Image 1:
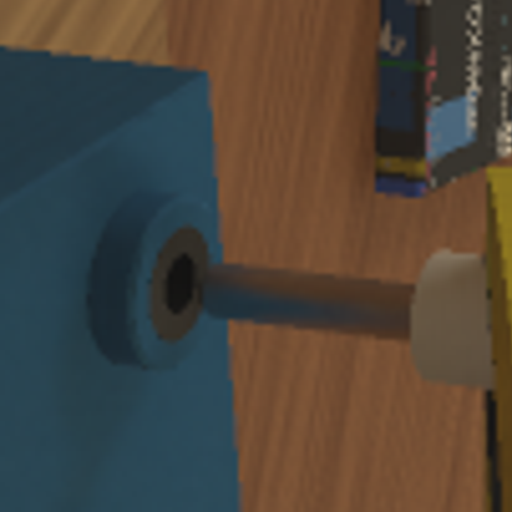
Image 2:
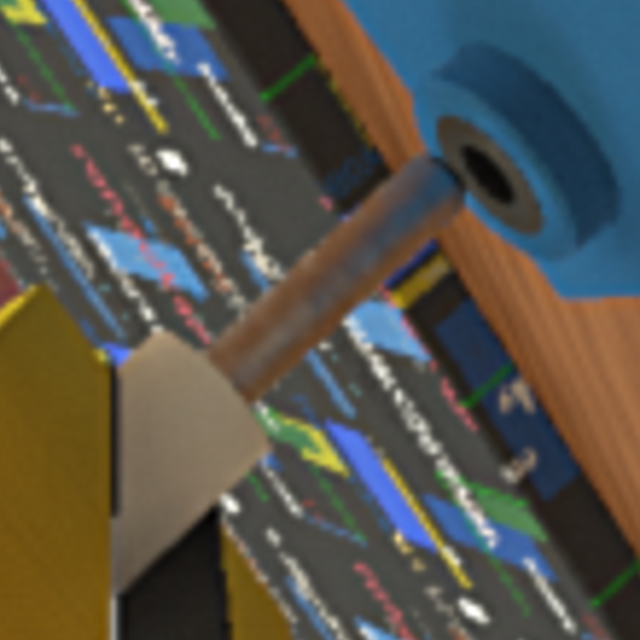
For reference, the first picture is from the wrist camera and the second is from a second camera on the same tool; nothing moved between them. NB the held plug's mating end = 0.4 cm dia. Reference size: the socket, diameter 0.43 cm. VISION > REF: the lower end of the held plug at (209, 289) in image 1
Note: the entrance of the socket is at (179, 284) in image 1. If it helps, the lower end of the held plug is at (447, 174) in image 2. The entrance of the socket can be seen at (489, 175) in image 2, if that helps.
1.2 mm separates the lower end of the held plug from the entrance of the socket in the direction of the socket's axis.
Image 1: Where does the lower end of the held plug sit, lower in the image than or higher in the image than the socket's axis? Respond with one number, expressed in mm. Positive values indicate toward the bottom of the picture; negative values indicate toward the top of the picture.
0
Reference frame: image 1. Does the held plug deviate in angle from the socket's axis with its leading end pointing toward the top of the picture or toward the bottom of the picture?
Down
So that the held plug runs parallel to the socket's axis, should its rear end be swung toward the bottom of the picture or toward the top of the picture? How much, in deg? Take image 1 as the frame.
Down, 2.5°
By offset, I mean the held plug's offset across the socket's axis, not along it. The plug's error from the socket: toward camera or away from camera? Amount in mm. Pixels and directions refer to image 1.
Away from camera, 2 mm.
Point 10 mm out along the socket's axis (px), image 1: (304, 305)
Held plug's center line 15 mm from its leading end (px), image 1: (397, 311)
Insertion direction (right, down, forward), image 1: [-0.91, -0.08, 0.41]
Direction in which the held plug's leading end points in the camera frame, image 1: [-0.91, -0.03, 0.42]
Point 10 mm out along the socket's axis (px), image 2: (354, 289)
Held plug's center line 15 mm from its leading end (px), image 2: (252, 355)
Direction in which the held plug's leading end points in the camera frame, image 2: [0.72, -0.64, 0.25]
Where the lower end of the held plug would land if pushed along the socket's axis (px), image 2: (463, 161)
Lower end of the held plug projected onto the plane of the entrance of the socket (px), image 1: (195, 286)
